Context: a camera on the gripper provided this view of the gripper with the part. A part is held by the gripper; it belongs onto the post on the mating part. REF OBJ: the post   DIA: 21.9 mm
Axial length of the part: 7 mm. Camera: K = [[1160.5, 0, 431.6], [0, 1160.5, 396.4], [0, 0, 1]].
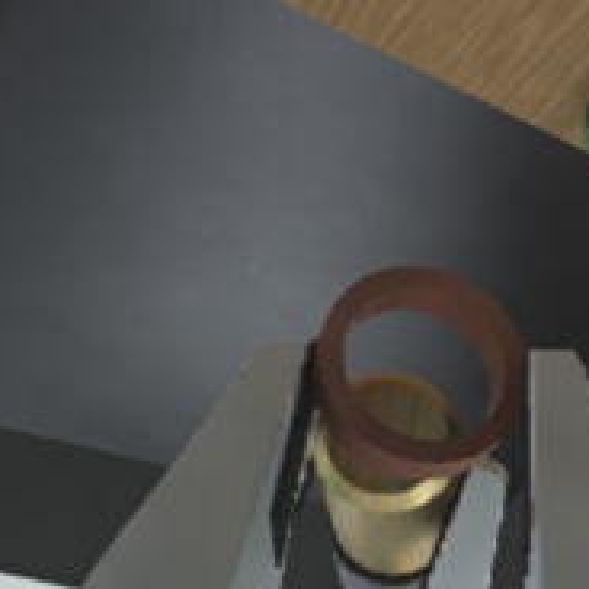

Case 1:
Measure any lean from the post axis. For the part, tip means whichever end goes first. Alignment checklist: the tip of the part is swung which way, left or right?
left
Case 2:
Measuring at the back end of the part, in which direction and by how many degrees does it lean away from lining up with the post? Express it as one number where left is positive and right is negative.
-15°
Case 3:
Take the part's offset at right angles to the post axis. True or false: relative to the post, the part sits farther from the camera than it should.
True
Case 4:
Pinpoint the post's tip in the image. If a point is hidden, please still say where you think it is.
[386, 436]
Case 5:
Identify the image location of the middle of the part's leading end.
[413, 381]
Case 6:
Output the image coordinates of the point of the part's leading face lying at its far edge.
[406, 289]
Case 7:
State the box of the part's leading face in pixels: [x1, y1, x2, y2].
[309, 289, 511, 480]
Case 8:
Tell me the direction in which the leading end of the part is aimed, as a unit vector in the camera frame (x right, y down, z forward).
[-0.26, 0.39, 0.88]
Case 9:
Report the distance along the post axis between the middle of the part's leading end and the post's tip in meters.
0.011 m
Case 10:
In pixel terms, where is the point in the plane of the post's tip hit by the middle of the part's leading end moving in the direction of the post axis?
[413, 408]
